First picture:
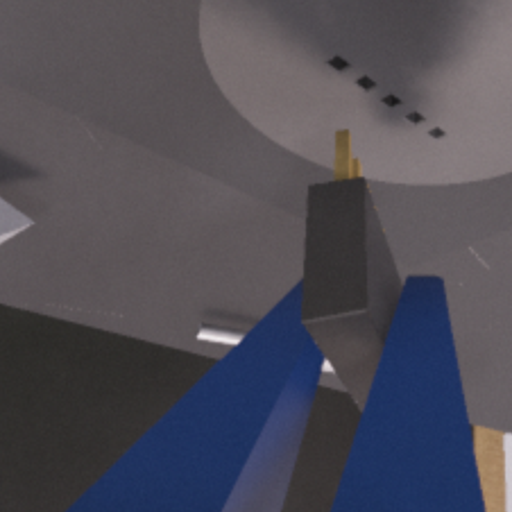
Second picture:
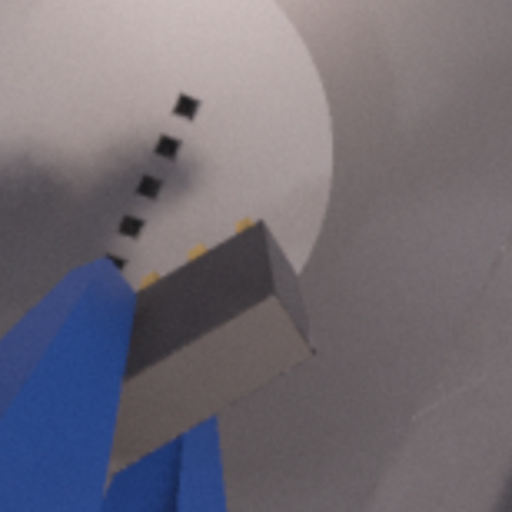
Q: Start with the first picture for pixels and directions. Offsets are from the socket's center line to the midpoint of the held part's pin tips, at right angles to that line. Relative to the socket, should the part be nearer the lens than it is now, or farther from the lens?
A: Farther

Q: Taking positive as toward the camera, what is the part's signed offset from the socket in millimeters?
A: +3.1 mm

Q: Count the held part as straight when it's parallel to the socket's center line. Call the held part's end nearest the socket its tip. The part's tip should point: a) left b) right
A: b

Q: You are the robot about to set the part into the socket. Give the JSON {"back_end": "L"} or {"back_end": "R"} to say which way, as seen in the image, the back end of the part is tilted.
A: {"back_end": "R"}

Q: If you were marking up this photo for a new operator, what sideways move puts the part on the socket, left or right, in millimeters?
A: Right, 4.1 mm

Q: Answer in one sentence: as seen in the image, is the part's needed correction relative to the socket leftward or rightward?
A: Its needed correction is rightward.

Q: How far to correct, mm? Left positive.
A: -4.1 mm

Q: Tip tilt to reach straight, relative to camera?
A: 7.3° toward the camera.

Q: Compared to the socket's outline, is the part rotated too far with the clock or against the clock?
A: with

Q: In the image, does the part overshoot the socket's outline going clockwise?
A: Yes.

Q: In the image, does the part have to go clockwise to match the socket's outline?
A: No.
